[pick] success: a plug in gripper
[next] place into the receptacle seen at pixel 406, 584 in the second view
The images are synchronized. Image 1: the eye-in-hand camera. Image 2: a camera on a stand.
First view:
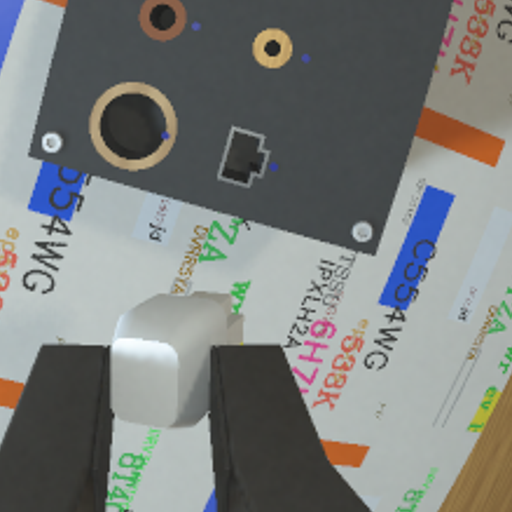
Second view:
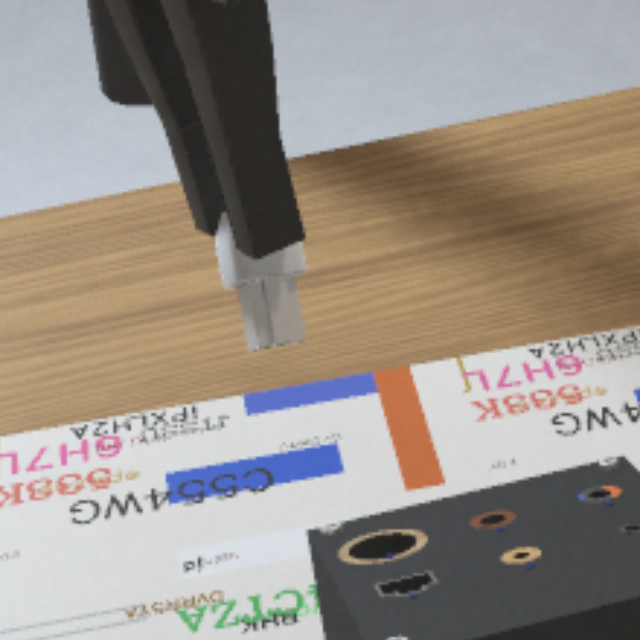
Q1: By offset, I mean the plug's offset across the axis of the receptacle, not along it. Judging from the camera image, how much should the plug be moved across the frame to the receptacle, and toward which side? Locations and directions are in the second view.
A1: 20.1 mm toward the right

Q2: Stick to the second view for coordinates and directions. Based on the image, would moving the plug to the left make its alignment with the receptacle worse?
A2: Yes

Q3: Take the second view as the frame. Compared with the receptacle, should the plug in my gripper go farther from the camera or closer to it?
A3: It should go farther from the camera.

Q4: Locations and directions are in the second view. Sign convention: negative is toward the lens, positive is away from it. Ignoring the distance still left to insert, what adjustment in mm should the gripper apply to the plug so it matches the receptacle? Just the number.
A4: 2.7

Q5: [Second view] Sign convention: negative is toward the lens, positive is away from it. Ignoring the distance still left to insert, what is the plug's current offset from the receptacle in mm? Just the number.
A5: -2.7

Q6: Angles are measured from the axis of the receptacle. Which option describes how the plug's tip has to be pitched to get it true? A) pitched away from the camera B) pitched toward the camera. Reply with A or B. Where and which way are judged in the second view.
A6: A

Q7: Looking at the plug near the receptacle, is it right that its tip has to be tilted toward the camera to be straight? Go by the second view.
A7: No
